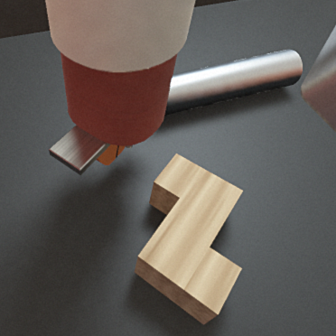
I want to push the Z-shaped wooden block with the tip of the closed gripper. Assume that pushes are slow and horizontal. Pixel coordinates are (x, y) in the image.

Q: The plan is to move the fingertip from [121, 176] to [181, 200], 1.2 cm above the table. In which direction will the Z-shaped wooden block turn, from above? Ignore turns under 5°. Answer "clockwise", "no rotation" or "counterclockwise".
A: clockwise

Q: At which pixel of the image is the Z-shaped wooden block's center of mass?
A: [188, 231]
